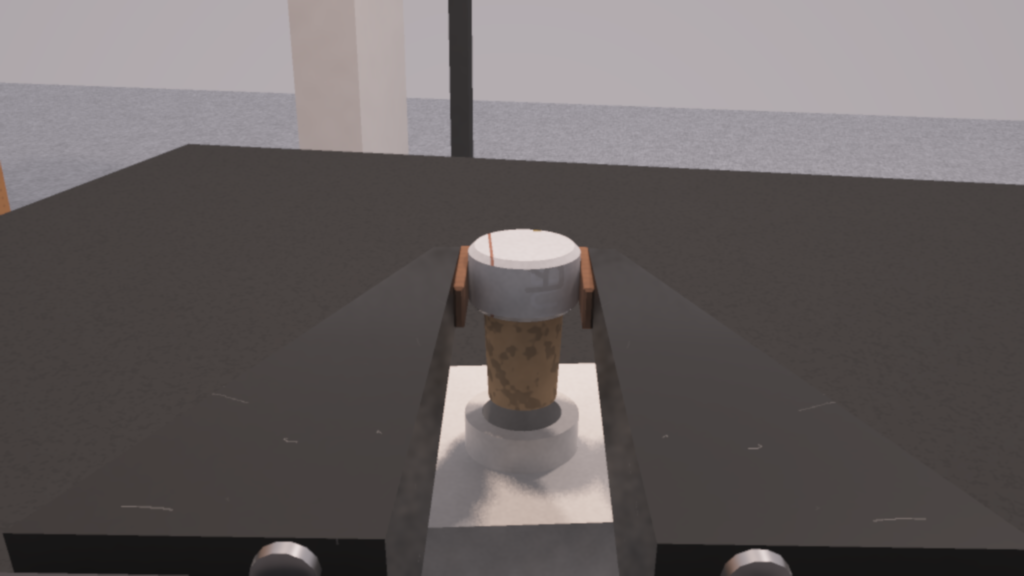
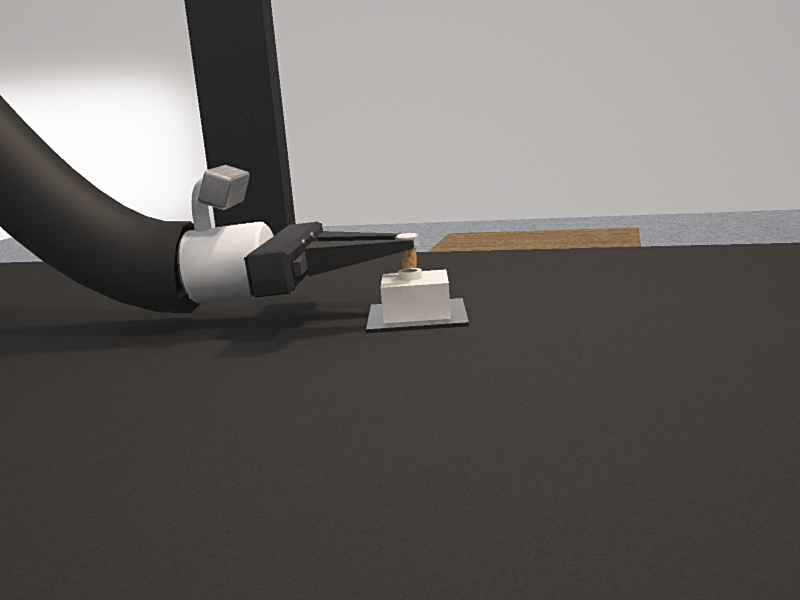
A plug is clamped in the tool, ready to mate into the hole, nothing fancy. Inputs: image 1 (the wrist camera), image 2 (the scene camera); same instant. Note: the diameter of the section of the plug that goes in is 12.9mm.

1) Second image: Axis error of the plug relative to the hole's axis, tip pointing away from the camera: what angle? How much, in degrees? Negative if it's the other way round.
0
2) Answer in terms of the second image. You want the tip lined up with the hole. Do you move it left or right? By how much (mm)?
Left, 0.2 mm
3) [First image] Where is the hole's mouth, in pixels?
x=521, y=410
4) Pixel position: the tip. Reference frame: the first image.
x=522, y=393
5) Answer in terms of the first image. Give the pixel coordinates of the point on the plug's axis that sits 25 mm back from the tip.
x=524, y=256
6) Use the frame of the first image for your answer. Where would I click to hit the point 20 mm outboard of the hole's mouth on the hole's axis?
x=523, y=303
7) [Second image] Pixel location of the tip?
x=409, y=266
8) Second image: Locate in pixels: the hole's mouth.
x=409, y=270
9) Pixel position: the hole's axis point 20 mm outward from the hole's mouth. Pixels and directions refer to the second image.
x=407, y=247
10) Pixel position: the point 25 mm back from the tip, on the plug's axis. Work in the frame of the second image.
x=407, y=237
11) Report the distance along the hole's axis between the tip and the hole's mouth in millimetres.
3.2 mm
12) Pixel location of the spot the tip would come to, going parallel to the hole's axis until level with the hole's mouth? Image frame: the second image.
x=409, y=270
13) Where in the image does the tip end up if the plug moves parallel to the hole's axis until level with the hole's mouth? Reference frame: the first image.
x=522, y=410
